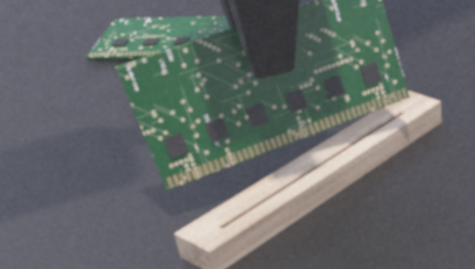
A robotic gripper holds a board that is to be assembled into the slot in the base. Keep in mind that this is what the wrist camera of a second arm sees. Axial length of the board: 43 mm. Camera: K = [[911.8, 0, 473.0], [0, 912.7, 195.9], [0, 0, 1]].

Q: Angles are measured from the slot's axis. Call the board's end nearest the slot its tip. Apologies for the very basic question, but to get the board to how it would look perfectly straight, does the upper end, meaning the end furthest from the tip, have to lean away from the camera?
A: No
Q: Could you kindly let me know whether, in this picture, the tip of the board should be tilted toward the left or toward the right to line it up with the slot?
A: The tip should be tilted toward the left.
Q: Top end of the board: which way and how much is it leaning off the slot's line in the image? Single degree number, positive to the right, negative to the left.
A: -10.2°
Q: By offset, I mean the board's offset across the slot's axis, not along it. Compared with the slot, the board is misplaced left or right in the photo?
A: Left
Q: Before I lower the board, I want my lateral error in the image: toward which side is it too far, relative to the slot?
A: The left.
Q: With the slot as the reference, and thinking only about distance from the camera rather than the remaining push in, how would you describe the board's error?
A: Further from the camera than the target
